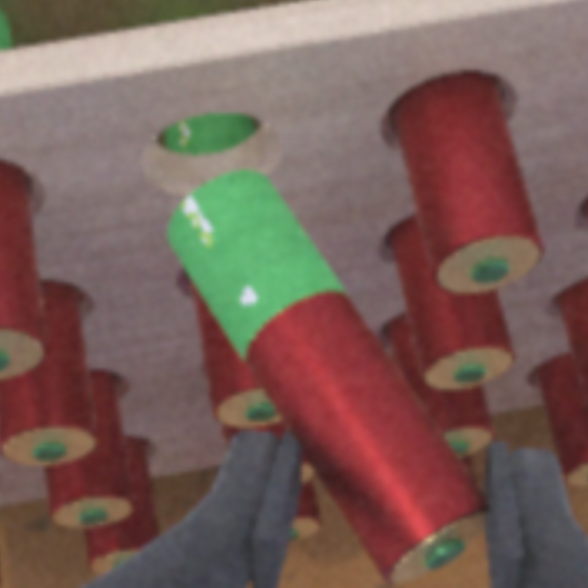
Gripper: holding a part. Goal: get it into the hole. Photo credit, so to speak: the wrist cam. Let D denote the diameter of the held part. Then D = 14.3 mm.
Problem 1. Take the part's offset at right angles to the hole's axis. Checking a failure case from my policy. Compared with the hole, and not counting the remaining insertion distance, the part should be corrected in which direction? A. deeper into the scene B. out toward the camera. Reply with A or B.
A
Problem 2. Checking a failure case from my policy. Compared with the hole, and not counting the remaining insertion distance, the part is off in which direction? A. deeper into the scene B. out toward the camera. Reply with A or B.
B
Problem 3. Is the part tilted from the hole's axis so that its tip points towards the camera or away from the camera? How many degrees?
Away, 1°
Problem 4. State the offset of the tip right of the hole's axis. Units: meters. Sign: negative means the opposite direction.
-0.0005
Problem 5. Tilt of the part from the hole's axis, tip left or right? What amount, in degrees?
Left, 20°
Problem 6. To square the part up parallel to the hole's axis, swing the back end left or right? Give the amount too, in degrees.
Left, 20°
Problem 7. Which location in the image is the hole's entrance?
(213, 156)
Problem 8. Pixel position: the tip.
(218, 210)
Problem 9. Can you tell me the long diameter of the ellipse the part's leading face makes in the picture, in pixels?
118 px
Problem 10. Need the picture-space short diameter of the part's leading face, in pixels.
62 px
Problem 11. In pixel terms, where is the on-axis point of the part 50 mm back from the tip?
(441, 549)
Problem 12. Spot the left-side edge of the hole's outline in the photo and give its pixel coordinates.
(153, 166)
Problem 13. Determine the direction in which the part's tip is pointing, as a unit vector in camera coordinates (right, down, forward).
[-0.52, -0.79, 0.32]
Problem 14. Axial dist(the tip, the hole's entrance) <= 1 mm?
No
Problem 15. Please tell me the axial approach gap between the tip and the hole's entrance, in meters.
0.0122 m
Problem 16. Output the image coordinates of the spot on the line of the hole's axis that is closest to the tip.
(228, 237)
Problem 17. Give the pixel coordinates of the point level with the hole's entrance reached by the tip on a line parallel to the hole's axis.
(203, 126)
